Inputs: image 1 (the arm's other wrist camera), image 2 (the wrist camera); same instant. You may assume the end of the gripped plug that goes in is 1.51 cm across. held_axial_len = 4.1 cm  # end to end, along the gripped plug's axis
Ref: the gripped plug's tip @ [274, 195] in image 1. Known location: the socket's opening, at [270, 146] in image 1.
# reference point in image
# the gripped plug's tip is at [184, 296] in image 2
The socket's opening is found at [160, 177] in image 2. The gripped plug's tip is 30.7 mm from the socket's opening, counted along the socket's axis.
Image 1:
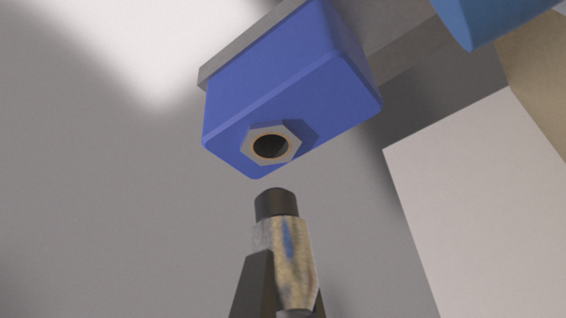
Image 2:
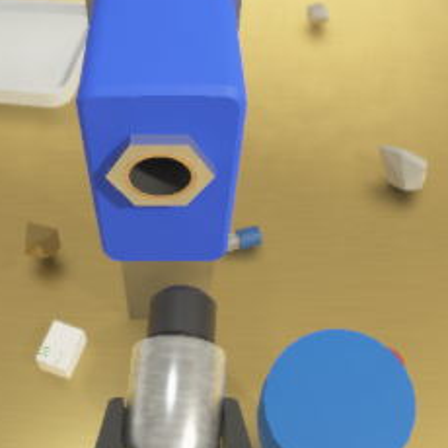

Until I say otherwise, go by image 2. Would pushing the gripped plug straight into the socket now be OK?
No. Swing the gripped plug's tail end 4.7° to the right, pivoting on its tip. Move the gripped plug 6 mm to the left and 4 mm toward the viewer. Then slide it straight in.
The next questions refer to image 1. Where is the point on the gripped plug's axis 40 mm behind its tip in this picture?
[289, 309]
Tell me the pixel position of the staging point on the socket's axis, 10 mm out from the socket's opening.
[272, 164]
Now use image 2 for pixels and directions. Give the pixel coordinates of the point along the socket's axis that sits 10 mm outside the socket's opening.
[159, 209]
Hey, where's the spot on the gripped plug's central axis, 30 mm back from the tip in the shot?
[173, 426]
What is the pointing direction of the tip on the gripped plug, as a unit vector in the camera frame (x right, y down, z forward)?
[0.08, -0.84, 0.53]
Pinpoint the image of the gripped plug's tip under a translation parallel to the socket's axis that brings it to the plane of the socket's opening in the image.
[182, 187]
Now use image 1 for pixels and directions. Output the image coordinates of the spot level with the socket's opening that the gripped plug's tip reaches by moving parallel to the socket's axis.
[270, 134]
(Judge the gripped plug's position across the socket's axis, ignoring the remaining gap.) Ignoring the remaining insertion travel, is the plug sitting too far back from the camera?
No.
